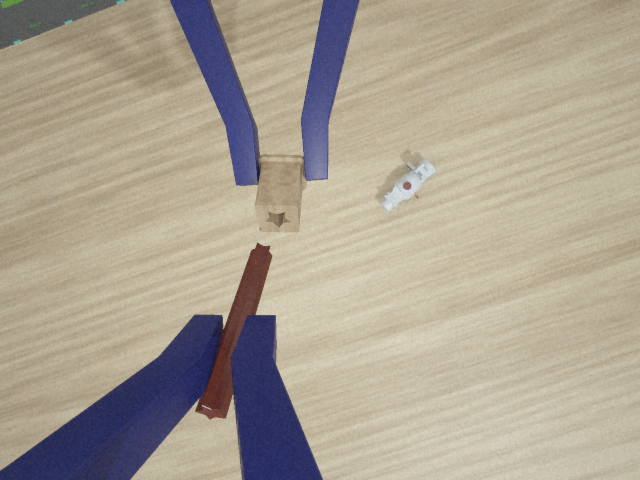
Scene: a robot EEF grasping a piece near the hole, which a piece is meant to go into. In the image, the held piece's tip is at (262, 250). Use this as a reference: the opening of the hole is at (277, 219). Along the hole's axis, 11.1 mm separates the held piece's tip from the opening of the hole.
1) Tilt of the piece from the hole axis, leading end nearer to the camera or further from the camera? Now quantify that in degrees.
further, 12°
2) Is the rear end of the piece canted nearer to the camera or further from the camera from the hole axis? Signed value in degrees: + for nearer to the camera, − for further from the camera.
12
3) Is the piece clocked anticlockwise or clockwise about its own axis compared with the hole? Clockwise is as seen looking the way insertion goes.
clockwise
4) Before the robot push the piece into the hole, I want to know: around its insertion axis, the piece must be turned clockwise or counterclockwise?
Counterclockwise
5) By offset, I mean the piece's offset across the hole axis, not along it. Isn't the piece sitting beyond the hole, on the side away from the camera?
Yes
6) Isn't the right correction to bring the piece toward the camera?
Yes
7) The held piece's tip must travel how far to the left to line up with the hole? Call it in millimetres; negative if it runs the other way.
-4.2
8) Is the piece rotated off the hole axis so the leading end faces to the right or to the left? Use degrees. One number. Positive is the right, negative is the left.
7
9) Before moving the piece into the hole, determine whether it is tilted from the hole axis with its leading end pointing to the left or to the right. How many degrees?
right, 7°
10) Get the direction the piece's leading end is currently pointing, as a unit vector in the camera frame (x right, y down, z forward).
[0.11, -0.66, 0.74]
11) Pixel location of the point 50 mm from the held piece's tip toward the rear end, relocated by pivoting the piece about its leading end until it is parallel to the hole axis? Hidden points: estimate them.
(243, 385)
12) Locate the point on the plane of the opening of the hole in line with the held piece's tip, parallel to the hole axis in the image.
(265, 226)
